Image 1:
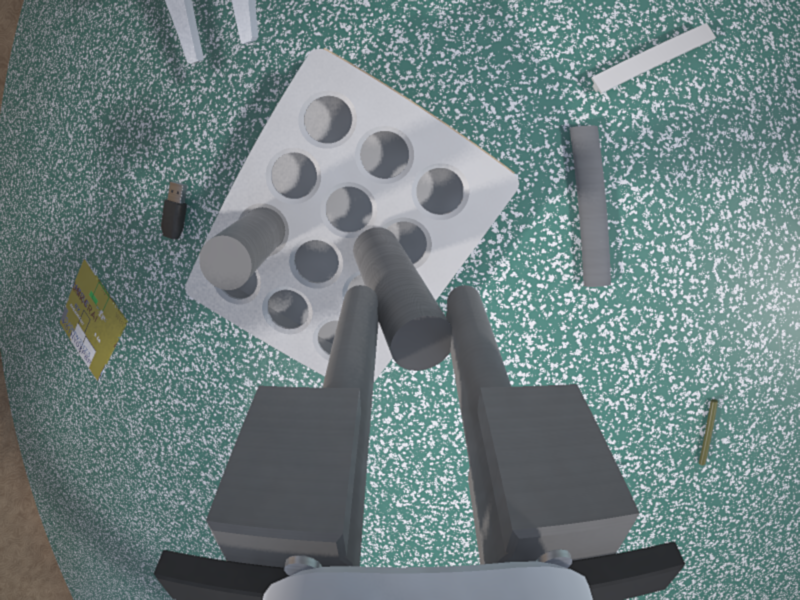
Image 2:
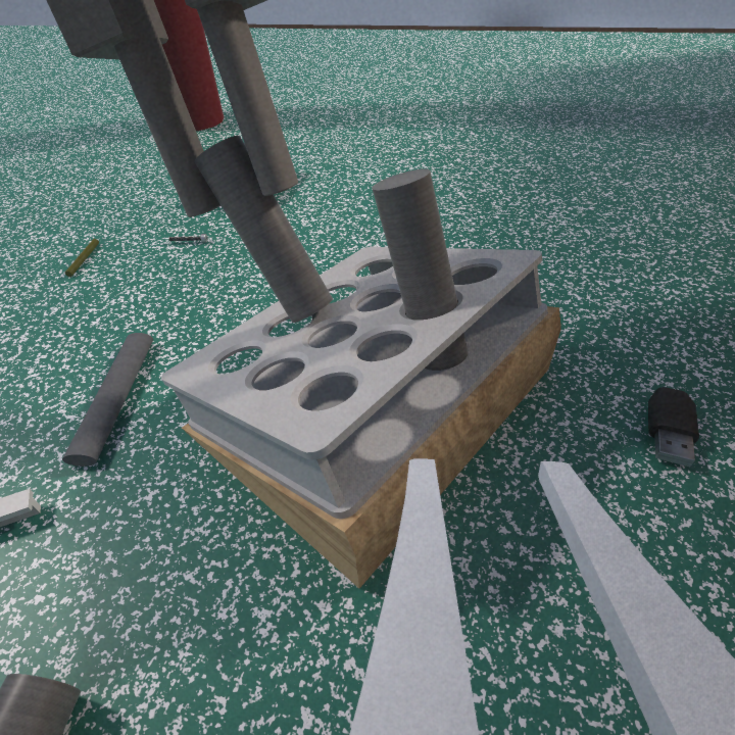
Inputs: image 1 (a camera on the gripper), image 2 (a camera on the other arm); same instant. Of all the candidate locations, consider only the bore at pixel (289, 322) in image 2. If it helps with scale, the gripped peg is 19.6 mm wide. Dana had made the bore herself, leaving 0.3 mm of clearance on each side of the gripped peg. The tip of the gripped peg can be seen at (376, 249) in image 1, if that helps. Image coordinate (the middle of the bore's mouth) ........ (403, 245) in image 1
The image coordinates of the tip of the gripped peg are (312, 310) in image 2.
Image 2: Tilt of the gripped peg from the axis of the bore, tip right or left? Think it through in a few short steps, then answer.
Tip at (312, 310)
50 mm back along its center line: (246, 198)
If it were straight, that would be at (266, 190)
The difference has a component of 21.6 px left
At about 2.67 px/mm, that's 21.6 / 2.67 = 8.1 mm
Its back end leans asin(8.1 / 50) = 9° that way, so its tip points right
=> right
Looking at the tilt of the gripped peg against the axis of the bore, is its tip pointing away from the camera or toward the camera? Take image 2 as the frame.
toward
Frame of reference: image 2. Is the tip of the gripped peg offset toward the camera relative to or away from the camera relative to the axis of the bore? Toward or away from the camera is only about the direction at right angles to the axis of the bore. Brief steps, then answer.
Image 2: tip at (312, 310), bore at (289, 322)
Image 1: tip at (376, 249), bore at (403, 245)
Let g be the gap along the axis, d the offset away from image 2's camera, and s the offset to the right in image 2
s ≈ 10.9 mm
In image 2 it looks 0.9 mm out along the axis: 0.93 g + 0.38 d - 0.01 s = 0.9
In image 1 it looks 1.3 mm out along the axis: 0.27 g + 0.88 d + 0.39 s = 1.3
Solving: g = 2.8 mm, d = -4.2 mm
=> toward
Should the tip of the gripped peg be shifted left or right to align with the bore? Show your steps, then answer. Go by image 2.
Tip at (312, 310), bore at (289, 322)
Gap along the axis ≈ 2.9 mm
Pushed straight in, it lands at (314, 316)
Its miss has a component of 25.9 px right
Scale that way ≈ 2.38 px/mm
Offset = 25.9 / 2.38 = 10.9 mm
=> left
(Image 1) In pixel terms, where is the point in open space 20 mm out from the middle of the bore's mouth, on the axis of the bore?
(404, 259)
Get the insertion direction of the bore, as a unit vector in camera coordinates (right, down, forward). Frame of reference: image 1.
[0.00, -0.39, 0.92]
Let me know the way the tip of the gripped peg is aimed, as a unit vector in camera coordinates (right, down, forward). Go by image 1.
[-0.24, -0.49, 0.84]
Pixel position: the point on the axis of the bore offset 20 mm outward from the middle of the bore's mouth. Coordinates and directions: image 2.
(271, 279)
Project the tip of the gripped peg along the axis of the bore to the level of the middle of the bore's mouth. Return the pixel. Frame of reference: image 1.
(376, 247)
